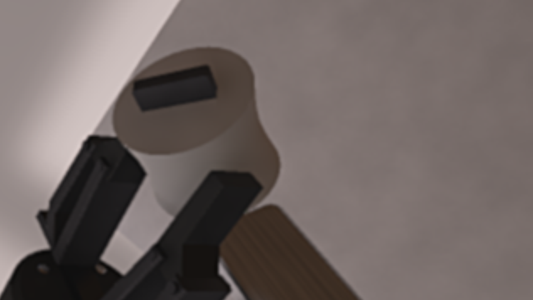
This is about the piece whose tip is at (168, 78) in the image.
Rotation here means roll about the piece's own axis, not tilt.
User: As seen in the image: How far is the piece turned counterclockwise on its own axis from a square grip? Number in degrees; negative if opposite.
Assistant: -32.0
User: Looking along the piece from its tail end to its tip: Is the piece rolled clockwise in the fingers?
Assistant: no
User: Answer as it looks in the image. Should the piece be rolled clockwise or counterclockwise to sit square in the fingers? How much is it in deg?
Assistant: counterclockwise, 32.0°
